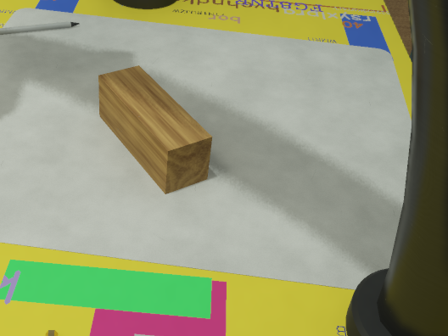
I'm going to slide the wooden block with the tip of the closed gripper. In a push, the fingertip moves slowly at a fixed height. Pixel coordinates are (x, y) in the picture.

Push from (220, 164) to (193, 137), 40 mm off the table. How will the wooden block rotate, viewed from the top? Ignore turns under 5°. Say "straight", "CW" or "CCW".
straight
